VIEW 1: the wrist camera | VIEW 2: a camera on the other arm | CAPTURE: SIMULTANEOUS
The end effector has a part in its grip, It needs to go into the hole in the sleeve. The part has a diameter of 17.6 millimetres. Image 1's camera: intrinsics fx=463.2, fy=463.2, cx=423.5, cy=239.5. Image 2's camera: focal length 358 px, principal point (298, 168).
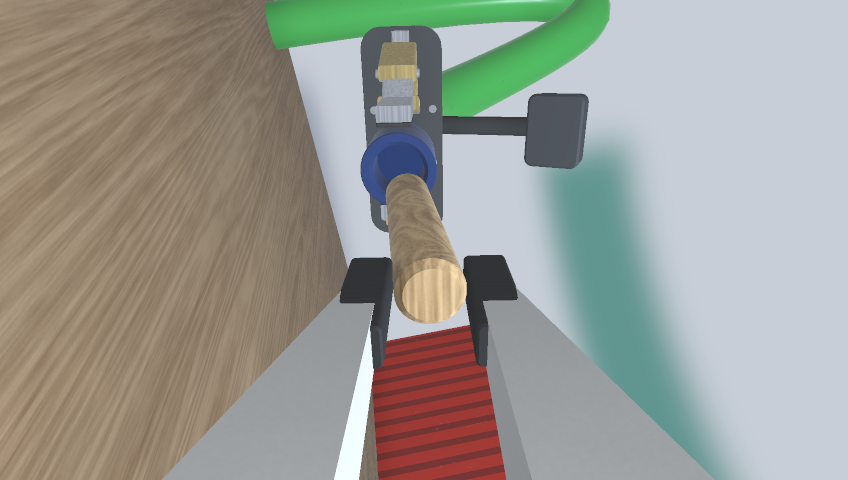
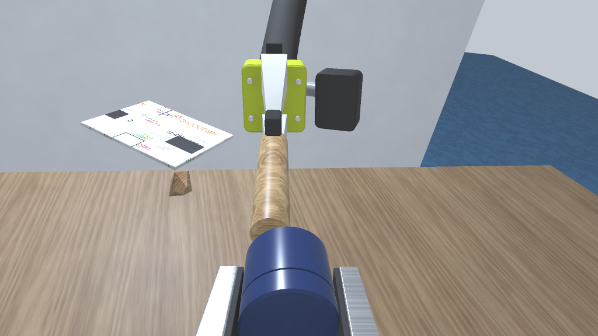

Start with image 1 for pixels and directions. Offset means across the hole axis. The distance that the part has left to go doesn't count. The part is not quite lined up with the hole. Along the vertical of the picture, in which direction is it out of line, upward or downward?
Downward
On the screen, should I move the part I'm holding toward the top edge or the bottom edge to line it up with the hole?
top
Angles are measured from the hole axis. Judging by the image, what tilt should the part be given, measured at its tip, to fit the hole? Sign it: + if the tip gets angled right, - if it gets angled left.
6°
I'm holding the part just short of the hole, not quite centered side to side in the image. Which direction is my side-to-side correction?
Leftward.
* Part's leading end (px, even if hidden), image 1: (406, 193)
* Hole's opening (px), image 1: (398, 171)
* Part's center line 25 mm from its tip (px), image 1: (411, 212)
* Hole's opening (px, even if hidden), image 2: (286, 259)
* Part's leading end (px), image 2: (270, 237)
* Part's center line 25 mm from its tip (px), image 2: (271, 201)
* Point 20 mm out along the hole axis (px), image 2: (285, 230)
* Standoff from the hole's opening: 10.3 mm
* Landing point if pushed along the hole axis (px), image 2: (269, 252)
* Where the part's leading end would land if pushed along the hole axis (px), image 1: (407, 186)
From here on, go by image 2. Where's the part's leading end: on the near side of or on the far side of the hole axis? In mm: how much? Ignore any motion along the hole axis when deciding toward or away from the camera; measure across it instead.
3.7 mm to the near side
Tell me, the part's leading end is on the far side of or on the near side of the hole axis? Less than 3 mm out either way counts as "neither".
Near side
